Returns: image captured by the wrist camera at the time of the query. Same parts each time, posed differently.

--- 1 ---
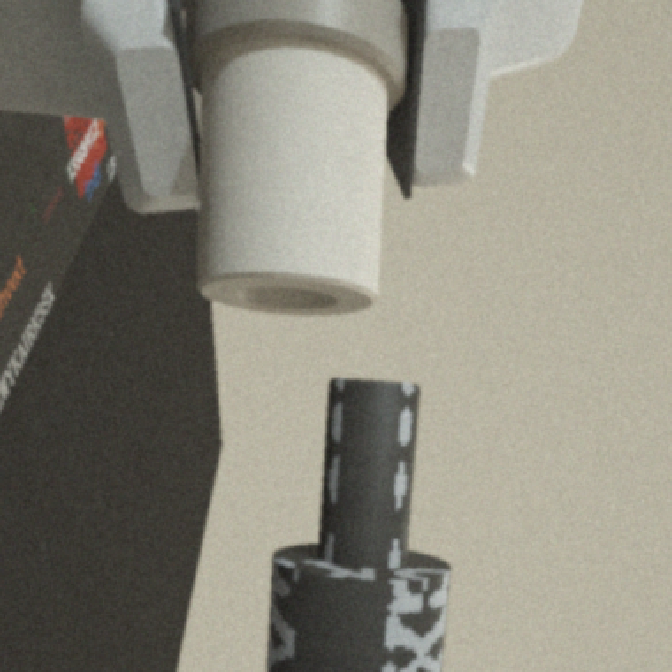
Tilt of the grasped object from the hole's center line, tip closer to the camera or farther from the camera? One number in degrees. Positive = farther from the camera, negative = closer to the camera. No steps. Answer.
-4

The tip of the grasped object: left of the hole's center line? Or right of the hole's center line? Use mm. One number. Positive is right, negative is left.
8.2

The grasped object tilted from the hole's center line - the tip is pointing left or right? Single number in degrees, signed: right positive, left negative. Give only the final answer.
1

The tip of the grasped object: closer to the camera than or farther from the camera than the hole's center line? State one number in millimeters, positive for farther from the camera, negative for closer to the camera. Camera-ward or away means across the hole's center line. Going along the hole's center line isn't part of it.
1.6
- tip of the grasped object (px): (374, 381)
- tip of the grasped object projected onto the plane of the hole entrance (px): (378, 307)
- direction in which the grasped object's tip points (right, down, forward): [0.07, -0.98, -0.16]
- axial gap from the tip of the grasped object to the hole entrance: 6.7 mm

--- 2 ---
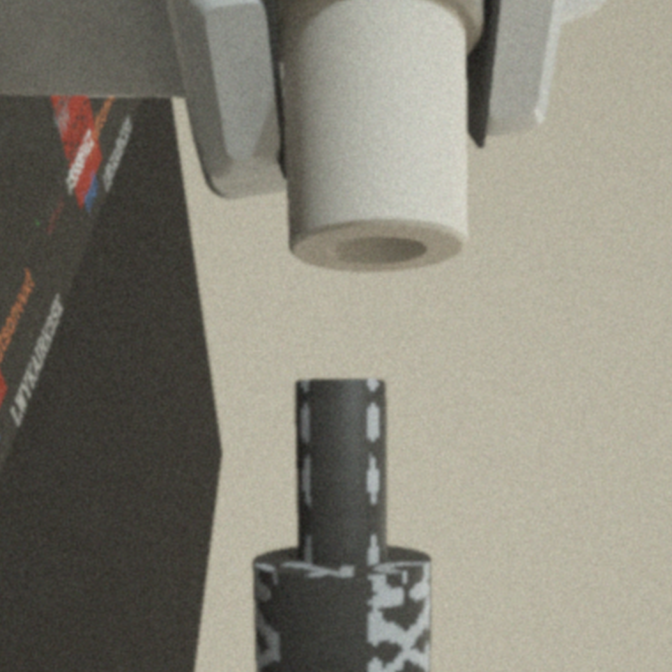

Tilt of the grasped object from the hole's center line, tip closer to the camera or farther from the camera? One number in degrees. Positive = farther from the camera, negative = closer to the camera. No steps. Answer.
-4

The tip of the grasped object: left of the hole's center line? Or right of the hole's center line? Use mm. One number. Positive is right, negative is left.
-3.7

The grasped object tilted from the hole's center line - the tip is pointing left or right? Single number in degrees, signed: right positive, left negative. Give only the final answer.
1

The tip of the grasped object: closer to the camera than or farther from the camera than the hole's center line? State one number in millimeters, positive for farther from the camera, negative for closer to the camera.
1.4
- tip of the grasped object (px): (340, 380)
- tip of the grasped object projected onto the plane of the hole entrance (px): (337, 256)
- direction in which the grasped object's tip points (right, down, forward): [-0.01, -0.99, -0.15]
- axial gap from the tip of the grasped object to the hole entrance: 11.2 mm

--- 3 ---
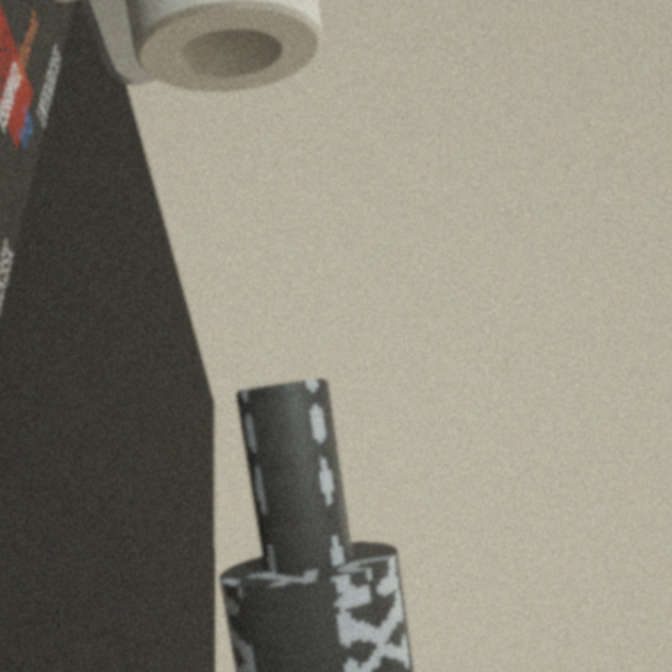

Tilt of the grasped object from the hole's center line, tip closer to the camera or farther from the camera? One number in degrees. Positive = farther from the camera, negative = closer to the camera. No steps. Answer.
0

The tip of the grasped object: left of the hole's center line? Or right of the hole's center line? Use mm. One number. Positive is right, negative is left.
0.0

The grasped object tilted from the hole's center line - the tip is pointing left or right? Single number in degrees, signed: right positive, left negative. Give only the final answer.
0

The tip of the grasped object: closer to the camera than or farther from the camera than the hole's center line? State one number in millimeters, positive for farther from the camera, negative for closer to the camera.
0.1
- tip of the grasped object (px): (281, 384)
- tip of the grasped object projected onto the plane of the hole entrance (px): (230, 55)
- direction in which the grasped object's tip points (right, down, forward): [-0.14, -0.98, -0.17]
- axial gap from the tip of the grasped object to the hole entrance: 28.1 mm

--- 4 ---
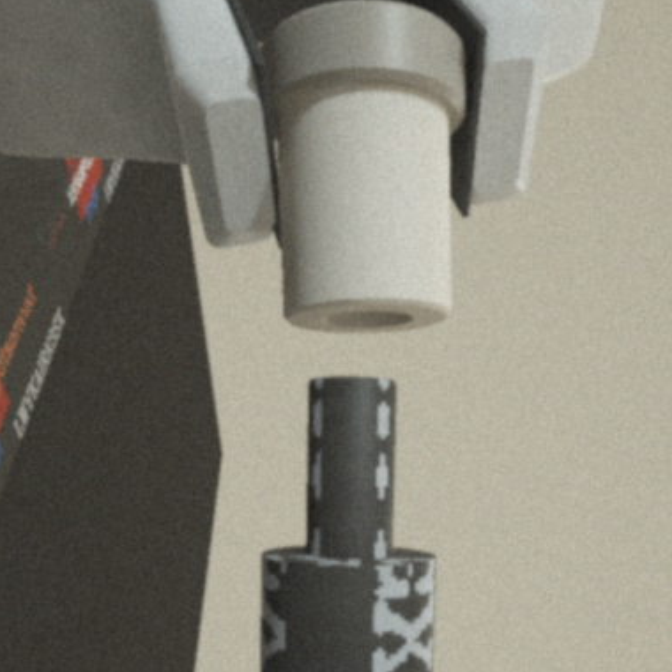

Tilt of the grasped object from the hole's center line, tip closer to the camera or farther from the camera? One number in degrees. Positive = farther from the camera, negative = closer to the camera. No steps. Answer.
0

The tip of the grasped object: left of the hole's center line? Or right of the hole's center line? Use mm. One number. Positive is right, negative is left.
-1.5

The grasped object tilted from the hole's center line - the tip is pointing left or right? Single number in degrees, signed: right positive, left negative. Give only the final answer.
3

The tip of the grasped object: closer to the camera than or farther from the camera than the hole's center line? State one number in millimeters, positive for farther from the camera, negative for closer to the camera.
0.0
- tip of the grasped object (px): (352, 380)
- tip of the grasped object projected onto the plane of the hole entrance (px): (351, 320)
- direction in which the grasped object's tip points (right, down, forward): [0.02, -1.00, -0.09]
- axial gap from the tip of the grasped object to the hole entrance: 5.7 mm

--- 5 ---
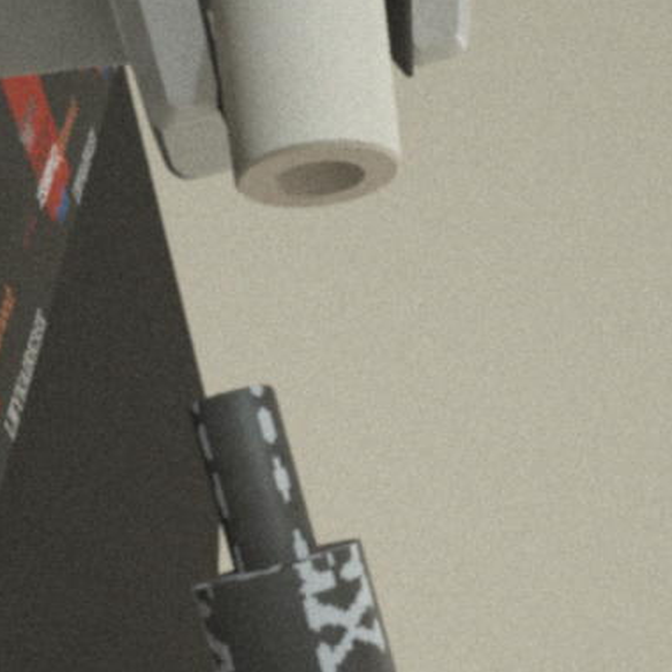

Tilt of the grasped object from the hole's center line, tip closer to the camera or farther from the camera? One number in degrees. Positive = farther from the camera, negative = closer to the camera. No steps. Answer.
2

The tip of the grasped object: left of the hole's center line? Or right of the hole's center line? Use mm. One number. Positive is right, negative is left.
-11.1

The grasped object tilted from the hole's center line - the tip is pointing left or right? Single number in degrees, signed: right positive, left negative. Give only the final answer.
-8

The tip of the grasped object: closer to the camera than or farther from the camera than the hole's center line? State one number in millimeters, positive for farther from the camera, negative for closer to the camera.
1.0
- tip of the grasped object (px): (230, 396)
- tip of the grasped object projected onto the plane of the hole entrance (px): (202, 194)
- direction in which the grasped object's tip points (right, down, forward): [-0.26, -0.96, -0.07]
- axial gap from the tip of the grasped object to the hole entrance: 19.2 mm

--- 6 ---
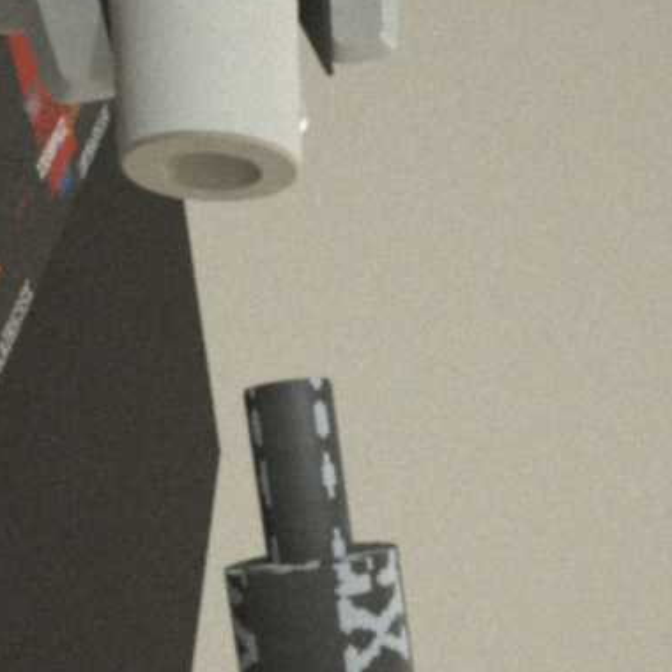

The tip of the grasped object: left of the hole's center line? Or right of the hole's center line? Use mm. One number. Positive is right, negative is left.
6.2

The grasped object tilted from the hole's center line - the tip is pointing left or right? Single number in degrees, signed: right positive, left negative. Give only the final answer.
-6

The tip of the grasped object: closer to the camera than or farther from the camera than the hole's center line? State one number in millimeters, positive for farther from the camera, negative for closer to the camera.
2.9
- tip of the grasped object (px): (286, 384)
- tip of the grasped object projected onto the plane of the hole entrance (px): (280, 186)
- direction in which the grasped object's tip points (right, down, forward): [-0.13, -0.99, -0.10]
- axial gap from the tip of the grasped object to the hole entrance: 18.5 mm

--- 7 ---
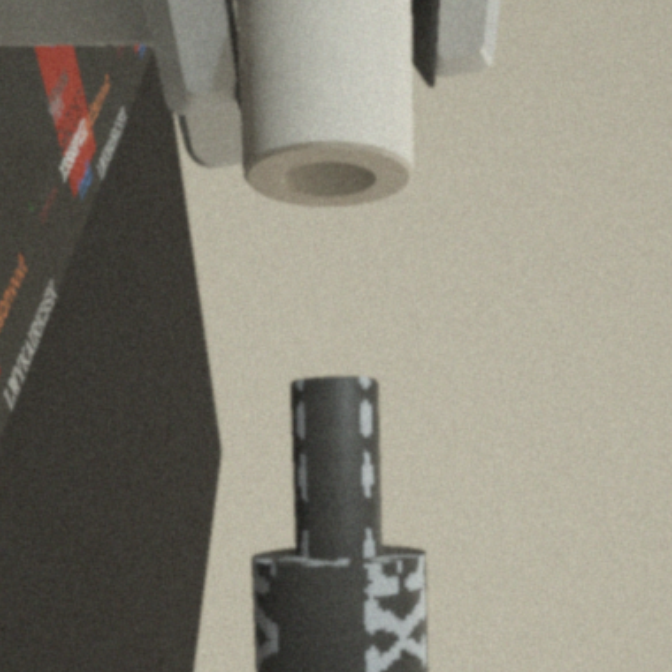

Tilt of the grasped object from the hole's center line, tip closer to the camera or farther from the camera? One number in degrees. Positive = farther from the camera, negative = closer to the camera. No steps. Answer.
0

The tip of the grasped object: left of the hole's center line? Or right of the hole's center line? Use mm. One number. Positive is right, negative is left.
0.0

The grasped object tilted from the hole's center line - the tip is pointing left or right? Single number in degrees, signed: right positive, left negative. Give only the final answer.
0

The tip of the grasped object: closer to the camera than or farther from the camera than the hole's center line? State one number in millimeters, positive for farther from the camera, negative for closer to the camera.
0.0
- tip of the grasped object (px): (334, 380)
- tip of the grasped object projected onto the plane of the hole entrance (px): (328, 180)
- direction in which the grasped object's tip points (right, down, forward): [-0.02, -1.00, -0.09]
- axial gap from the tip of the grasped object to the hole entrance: 18.7 mm

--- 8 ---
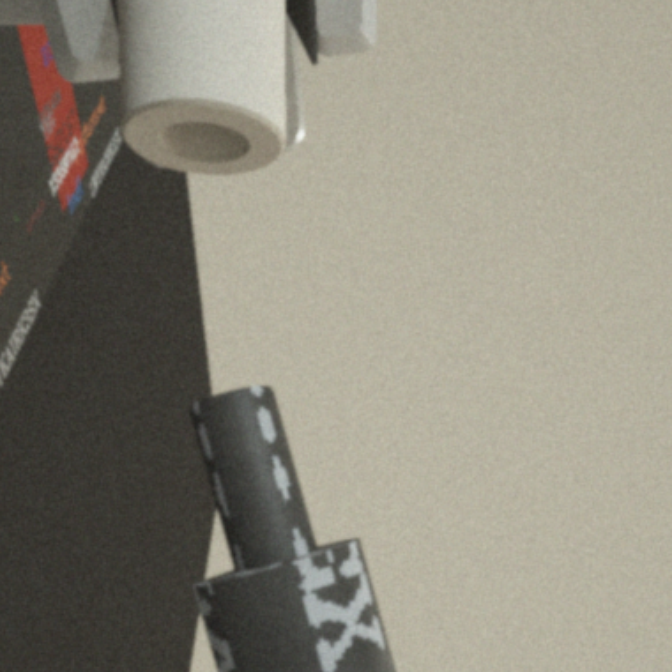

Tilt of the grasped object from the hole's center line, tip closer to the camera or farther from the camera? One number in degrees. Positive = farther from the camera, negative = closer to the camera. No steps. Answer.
3

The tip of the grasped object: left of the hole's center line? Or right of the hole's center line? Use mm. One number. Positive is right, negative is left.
2.3

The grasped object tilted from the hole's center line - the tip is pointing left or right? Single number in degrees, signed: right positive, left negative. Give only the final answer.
-15

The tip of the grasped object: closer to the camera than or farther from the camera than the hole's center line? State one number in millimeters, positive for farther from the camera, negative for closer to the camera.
-2.0
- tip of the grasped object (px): (230, 397)
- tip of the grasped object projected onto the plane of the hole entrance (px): (228, 136)
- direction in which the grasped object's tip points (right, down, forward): [-0.27, -0.96, -0.05]
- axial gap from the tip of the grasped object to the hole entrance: 25.3 mm
